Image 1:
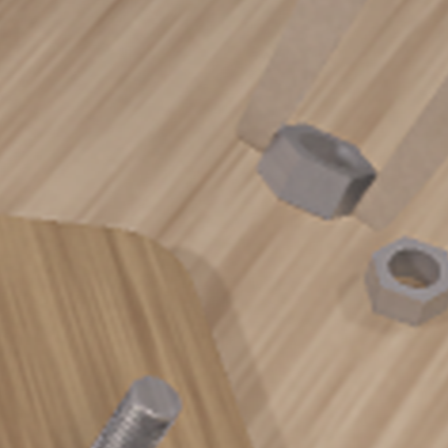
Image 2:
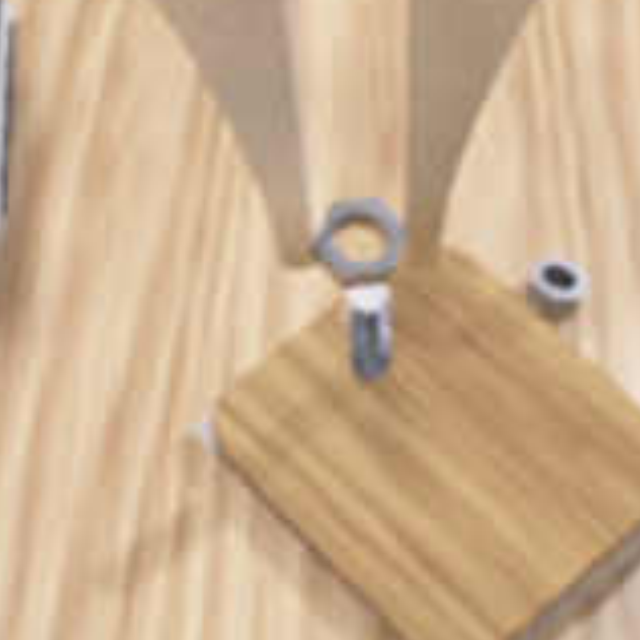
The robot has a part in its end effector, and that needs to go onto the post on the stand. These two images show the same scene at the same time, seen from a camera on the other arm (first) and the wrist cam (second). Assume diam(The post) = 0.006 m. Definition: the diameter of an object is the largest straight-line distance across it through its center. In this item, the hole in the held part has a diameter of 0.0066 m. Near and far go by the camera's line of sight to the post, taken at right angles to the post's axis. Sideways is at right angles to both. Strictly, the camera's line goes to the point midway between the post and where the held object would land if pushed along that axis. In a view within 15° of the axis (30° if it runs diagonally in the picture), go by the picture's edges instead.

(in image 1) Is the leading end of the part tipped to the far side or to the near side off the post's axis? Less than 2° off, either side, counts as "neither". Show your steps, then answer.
If it were straight, the part would be seen about 56° from end-on
It's seen about 70° from end-on
Its rear end leans 70 - 56 = 14° to the far side, so its leading end points to the near side
So: Near side
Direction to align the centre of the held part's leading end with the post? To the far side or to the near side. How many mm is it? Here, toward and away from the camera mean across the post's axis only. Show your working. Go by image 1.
Image 1: leading end at [304, 193], post at [157, 396]
Image 2: leading end at [357, 251], post at [366, 294]
Let g be the gap along the axis, d the offset away from image 1's camera, and s the offset to the right in image 1
s ≈ 1.0 mm
In image 1 it looks 25.0 mm out along the axis: 0.76 g + 0.64 d = 25.0
In image 2 it looks 5.3 mm out along the axis: 0.55 g - 0.84 d - 0.01 s = 5.3
Solving: g = 24.6 mm, d = 9.8 mm
So: Near side, 9.8 mm
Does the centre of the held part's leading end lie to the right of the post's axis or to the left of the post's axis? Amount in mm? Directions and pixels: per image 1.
Right, 1.0 mm
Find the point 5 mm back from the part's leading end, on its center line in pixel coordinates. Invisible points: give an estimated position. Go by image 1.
[327, 151]
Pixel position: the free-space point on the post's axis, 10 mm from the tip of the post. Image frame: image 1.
[199, 333]
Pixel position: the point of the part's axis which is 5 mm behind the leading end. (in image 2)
[361, 236]
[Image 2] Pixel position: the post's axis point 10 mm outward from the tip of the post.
[365, 254]
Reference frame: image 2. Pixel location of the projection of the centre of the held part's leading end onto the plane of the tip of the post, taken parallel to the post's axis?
[361, 353]
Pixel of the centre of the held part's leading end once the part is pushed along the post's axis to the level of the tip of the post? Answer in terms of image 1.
[197, 353]
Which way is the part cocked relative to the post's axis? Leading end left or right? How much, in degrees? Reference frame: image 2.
Left, 6°
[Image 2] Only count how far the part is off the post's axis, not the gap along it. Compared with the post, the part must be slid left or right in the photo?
Right
